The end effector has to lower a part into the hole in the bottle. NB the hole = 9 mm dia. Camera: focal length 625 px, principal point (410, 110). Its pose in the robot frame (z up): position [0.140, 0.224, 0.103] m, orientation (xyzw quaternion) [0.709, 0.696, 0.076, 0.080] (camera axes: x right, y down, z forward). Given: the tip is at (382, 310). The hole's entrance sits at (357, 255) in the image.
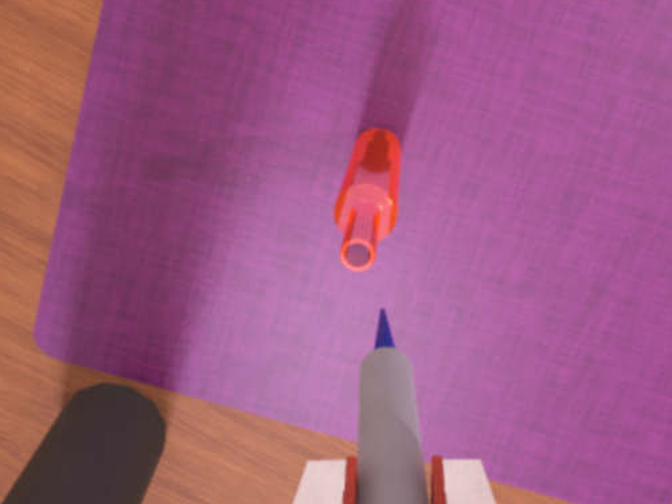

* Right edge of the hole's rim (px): (370, 257)
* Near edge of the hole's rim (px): (359, 242)
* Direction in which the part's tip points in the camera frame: [-0.07, -0.16, 0.99]
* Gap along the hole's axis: 19.6 mm
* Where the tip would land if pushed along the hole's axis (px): (385, 279)

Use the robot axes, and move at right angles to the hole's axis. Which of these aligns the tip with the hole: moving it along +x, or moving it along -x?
-x

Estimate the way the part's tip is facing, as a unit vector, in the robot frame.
[0.06, -0.07, -1.00]

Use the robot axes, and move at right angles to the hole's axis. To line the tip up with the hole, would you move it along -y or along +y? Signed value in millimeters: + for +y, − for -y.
-9.0

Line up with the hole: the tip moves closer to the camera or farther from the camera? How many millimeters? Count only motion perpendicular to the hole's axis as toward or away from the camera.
7.6 mm closer

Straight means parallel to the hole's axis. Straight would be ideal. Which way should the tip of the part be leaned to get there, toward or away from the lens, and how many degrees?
Toward the lens, 4°

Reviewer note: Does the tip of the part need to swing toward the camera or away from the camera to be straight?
The tip needs to swing 4° toward the camera.

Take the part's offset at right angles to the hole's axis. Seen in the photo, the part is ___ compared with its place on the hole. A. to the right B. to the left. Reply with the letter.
A

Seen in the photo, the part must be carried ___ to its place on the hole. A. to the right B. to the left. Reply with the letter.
B

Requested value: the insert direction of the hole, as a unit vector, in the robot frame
[0.00, 0.00, -1.00]
